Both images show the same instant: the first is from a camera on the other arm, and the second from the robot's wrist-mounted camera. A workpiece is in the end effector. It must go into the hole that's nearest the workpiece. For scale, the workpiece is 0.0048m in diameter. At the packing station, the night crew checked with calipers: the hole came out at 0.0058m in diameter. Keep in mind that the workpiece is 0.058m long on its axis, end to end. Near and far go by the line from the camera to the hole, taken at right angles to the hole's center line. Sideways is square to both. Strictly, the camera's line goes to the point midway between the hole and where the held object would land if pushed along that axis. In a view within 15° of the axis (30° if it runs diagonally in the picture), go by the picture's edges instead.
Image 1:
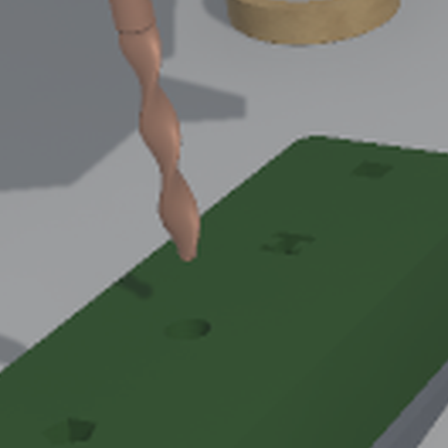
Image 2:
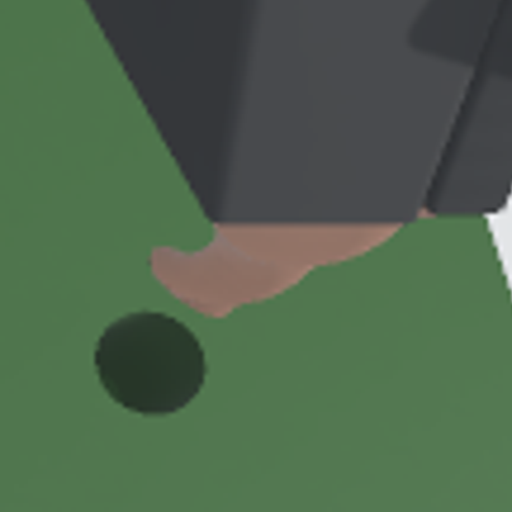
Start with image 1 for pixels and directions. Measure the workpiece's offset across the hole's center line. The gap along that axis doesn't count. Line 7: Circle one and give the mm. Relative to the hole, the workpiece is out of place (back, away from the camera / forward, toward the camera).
Back, away from the camera, 2 mm
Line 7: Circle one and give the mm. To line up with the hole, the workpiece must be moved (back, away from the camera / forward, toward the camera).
Forward, toward the camera, 2 mm
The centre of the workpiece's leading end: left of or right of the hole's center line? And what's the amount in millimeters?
Right, 1 mm
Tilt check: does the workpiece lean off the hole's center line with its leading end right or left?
Right
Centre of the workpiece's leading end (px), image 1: (187, 252)
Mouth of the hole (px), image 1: (187, 329)
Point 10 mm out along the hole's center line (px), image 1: (181, 260)
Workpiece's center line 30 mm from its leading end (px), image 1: (139, 40)
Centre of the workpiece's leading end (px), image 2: (190, 281)
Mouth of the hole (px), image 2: (150, 362)
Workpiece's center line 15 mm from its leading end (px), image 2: (277, 232)
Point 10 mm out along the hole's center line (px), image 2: (212, 324)
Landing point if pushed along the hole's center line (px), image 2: (130, 323)
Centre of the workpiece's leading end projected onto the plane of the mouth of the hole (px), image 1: (193, 320)
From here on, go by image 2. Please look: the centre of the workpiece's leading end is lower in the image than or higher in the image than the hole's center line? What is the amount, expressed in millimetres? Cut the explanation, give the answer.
Higher, 2 mm
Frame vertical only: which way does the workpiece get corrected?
Toward the bottom
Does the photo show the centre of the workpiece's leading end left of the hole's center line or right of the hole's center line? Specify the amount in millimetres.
Left, 1 mm
